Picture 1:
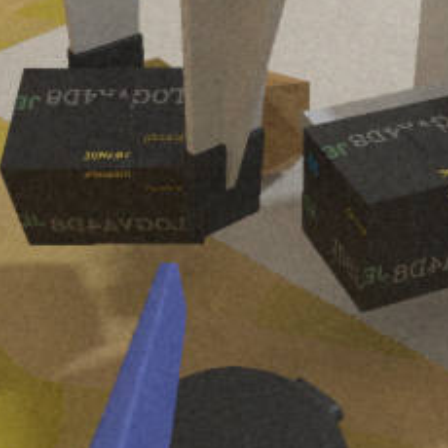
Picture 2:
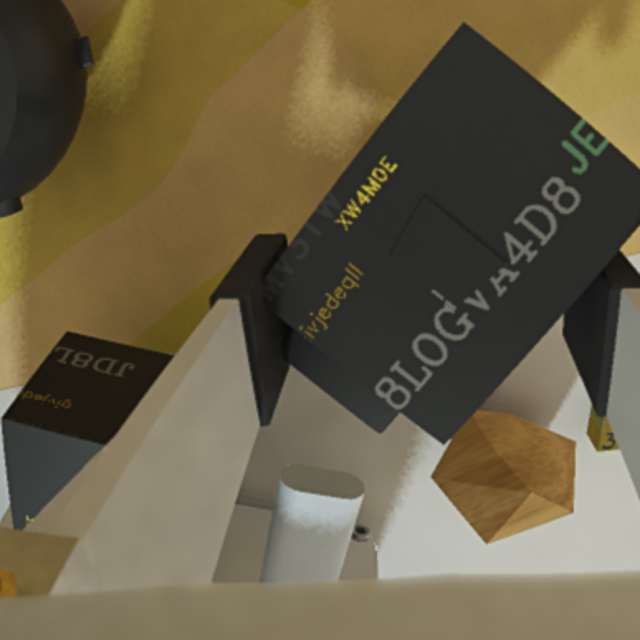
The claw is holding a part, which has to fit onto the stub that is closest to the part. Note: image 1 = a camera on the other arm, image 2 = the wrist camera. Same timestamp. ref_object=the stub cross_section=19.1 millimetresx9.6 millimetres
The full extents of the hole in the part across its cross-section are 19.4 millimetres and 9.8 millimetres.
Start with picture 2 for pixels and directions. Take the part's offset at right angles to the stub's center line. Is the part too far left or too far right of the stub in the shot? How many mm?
Left, 2.4 mm
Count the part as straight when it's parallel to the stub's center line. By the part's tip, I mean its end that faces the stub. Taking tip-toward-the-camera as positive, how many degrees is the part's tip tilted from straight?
4 degrees
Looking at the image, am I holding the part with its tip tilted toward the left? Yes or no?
Yes
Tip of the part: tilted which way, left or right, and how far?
22° to the left
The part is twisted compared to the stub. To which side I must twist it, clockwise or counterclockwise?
Counterclockwise
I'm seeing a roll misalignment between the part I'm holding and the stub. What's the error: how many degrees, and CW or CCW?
16° CW
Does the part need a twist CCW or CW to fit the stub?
It needs a 16° twist CCW.
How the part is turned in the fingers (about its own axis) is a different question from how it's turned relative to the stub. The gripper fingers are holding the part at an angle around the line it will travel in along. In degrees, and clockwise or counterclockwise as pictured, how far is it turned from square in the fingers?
7 degrees, clockwise
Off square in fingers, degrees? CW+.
+7°
